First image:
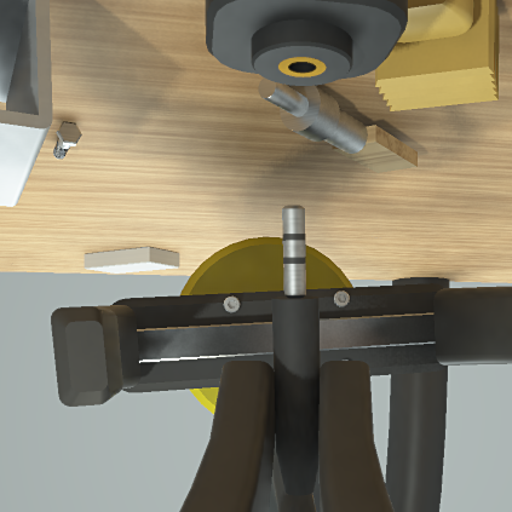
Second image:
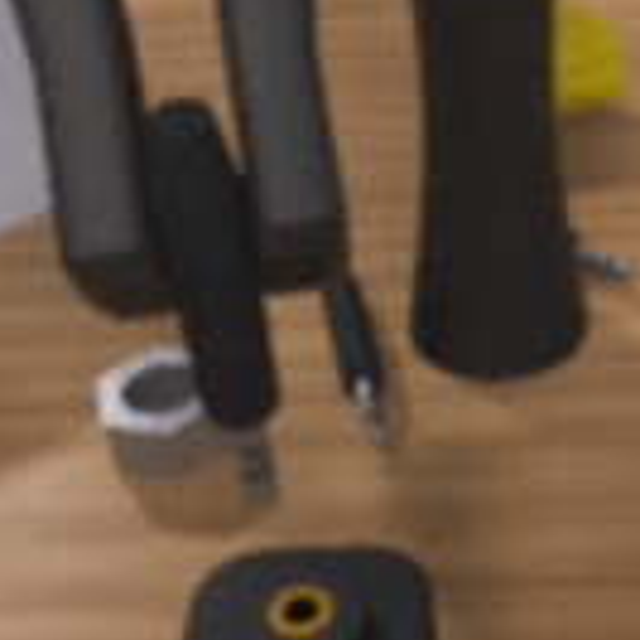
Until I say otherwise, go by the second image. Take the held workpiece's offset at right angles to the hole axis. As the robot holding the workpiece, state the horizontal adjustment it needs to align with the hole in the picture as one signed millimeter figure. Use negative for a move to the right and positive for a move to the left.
-1.6 mm
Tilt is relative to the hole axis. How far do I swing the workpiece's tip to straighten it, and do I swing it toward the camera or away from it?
9.9°, toward the camera
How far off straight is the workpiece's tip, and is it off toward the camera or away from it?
9.9°, away from the camera
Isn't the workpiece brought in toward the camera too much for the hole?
Yes
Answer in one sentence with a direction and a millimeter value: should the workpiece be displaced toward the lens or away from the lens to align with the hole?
It should be displaced 1.5 mm away from the lens.
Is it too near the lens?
Yes
